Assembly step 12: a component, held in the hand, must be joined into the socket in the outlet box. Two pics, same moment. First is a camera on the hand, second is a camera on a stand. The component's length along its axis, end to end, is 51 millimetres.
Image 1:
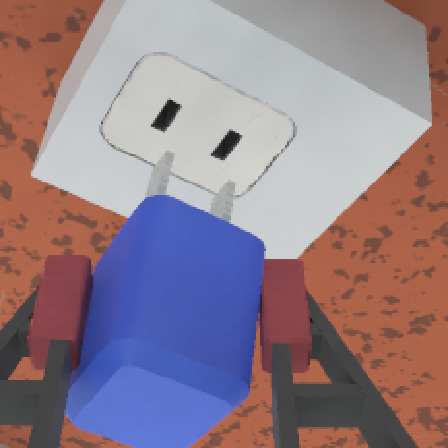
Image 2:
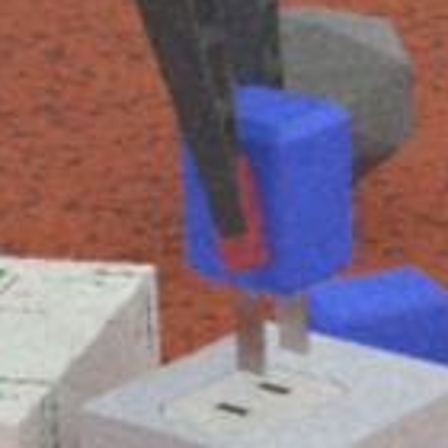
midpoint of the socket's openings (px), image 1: [196, 131]
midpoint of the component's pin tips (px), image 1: [194, 175]
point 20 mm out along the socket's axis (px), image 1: [183, 208]
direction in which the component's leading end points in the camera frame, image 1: [0.09, -0.79, 0.61]
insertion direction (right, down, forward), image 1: [0.07, -0.79, 0.61]
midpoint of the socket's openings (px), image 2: [253, 398]
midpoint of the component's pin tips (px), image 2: [273, 362]
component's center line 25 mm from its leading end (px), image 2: [268, 240]
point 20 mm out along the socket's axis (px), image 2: [249, 301]
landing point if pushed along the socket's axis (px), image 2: [274, 398]
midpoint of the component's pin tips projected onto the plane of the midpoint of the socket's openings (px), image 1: [198, 148]

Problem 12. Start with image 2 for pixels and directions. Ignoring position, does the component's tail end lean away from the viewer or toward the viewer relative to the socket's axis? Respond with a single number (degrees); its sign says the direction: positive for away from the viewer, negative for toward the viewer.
-1

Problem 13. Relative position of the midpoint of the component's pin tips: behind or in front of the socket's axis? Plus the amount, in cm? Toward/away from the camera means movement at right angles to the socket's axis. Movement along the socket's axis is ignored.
0.1 cm in front

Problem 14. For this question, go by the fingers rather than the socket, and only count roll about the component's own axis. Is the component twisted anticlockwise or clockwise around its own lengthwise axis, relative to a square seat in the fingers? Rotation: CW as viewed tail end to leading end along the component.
clockwise
